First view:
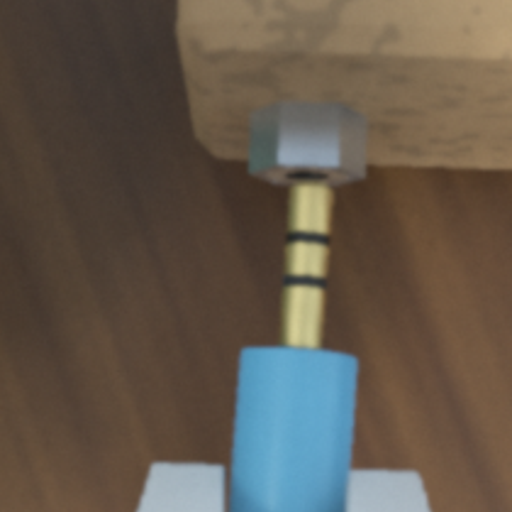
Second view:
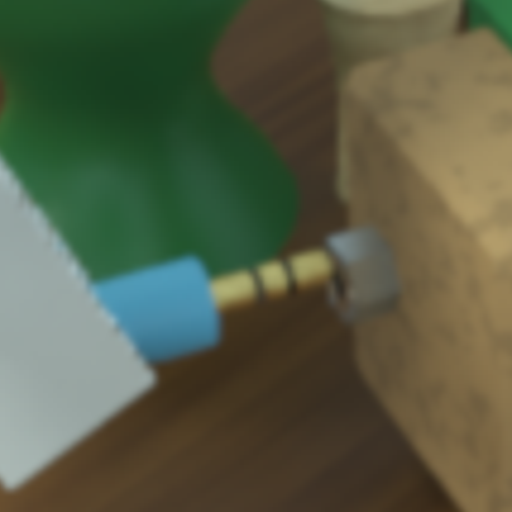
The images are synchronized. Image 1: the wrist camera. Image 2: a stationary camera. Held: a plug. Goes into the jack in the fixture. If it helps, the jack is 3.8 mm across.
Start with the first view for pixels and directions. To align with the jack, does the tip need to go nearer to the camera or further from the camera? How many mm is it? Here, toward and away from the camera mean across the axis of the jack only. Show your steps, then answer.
The first view: tip at (312, 184), jack at (306, 175)
The second view: tip at (327, 265), jack at (338, 282)
Let g be the gap along the axis, d the offset away from the first view's camera, and s the offset to the right in the first view
s ≈ 0.5 mm
In the first view it looks 0.7 mm out along the axis: 0.98 g + 0.19 d = 0.7
In the second view it looks -2.1 mm across the axis (down is positive): 0.79 d + 0.62 s = -2.1
Solving: g = 1.3 mm, d = -3.1 mm
Final answer: Further, 3.1 mm
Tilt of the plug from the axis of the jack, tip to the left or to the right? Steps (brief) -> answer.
Tip at (312, 184)
20 mm back along its center line: (293, 430)
If it were straight, that would be at (304, 431)
The difference has a component of 10.6 px to the left
At about 12.5 px/mm, that's 10.6 / 12.5 = 0.8 mm
Its tail end leans asin(0.8 / 20) = 2° that way, so its tip points to the right
Final answer: Right
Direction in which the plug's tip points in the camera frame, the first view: [0.08, -0.99, 0.13]
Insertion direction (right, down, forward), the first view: [0.03, -0.99, 0.12]
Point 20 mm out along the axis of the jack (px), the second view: (162, 341)
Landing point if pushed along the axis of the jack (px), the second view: (338, 261)
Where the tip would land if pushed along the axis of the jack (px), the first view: (312, 168)
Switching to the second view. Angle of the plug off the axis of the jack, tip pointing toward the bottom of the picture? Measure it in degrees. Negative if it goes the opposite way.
2
